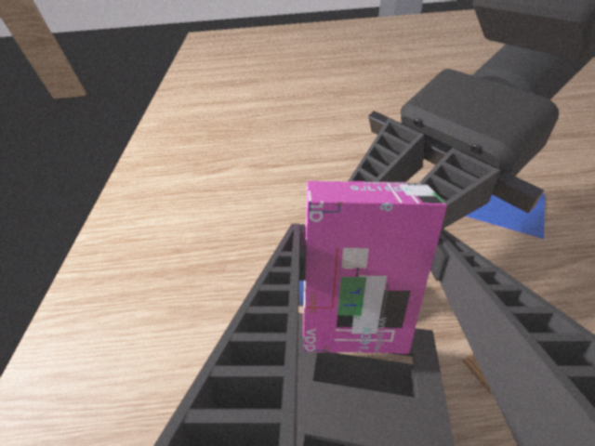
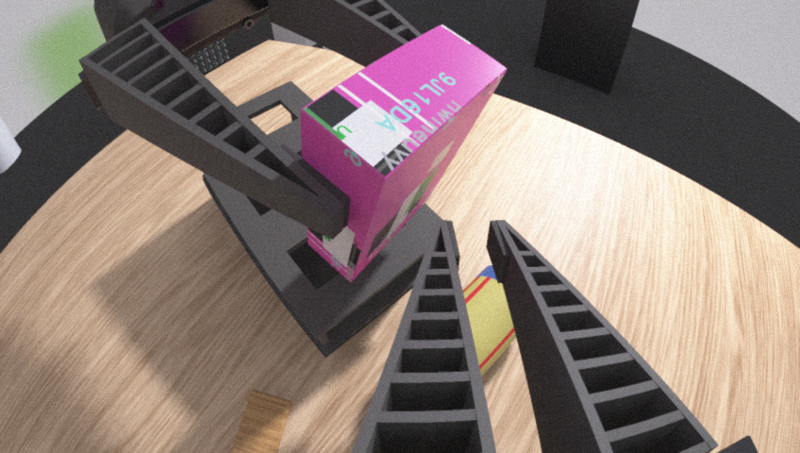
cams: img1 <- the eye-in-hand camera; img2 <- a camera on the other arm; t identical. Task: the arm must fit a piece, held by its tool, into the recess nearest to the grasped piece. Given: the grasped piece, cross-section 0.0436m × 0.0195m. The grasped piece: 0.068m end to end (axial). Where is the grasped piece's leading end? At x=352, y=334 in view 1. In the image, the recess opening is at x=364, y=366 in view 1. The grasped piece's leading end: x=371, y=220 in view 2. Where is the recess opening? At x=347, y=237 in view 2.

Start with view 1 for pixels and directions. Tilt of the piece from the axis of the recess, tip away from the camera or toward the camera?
toward
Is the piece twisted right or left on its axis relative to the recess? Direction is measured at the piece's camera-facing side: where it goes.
right
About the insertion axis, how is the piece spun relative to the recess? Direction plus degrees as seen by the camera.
CCW 10°
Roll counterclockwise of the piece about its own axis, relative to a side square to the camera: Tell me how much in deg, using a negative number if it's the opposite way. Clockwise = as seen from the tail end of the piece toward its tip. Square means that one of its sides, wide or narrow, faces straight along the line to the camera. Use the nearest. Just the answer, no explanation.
14
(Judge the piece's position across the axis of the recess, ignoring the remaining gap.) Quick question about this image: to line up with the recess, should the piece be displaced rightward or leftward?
It should be displaced rightward.
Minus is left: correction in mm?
7.2 mm
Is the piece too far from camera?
Yes
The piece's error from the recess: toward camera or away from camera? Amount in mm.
Away from camera, 5.3 mm.
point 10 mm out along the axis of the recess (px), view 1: x=367, y=354
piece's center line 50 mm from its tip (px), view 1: x=365, y=236
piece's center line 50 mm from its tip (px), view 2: x=400, y=135
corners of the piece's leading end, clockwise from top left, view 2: x=308, y=244, x=389, y=167, x=427, y=199, x=350, y=282
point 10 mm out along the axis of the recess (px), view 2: x=346, y=224
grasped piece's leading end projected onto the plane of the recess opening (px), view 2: x=370, y=239
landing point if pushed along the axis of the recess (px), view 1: x=350, y=351
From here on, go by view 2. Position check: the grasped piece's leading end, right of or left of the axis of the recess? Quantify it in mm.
right, 9.0 mm
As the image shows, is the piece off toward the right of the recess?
Yes
